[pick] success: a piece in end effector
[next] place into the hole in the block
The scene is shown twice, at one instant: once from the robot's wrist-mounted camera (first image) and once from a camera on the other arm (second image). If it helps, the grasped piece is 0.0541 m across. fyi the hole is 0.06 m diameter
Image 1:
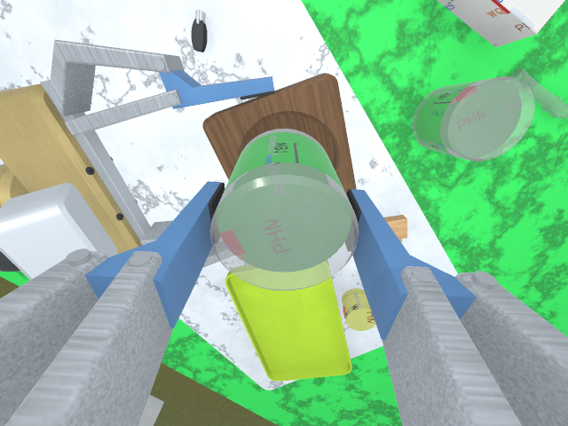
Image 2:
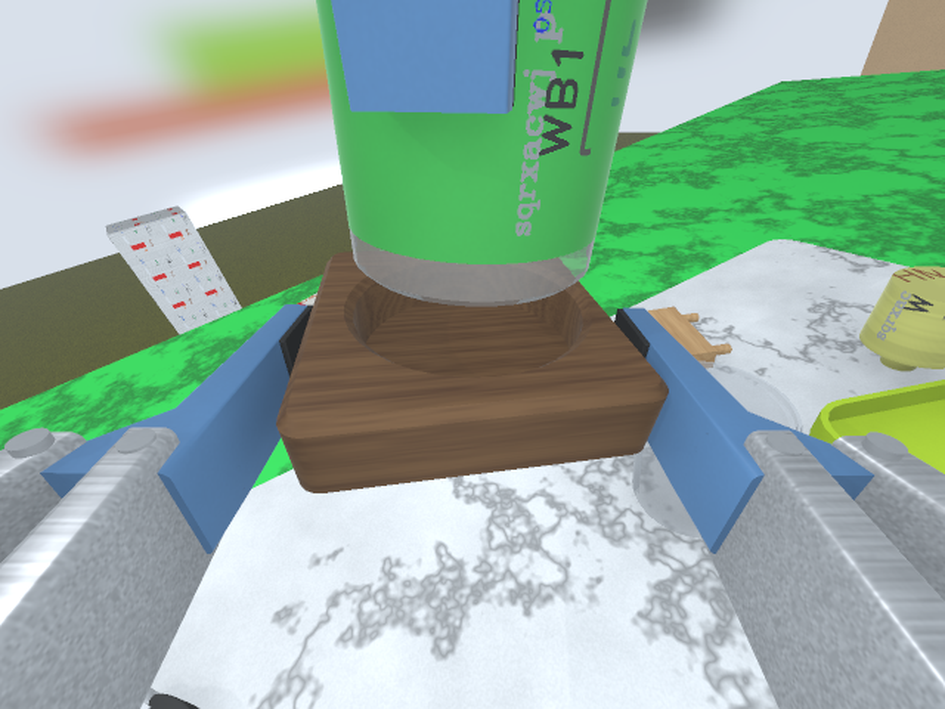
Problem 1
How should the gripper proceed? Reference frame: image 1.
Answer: Swing the piece's tail end 2.1 deg left, pivoting on its leading end. Move the piece 2.7 mm right. Then push it straight in.
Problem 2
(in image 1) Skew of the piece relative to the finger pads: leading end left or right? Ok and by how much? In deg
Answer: left, 2.1 deg
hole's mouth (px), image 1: x=288, y=166
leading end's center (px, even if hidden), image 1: x=283, y=175
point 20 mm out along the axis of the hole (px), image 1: x=288, y=180
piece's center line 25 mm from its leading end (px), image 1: x=284, y=197
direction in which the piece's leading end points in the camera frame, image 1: [0.00, -0.55, 0.83]
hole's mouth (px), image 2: x=469, y=299
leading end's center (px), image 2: x=471, y=257
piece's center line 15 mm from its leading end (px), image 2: x=474, y=191
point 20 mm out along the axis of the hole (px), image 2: x=471, y=223
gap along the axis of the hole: 12.8 mm
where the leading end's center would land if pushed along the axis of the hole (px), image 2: x=470, y=304
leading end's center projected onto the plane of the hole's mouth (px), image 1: x=284, y=167
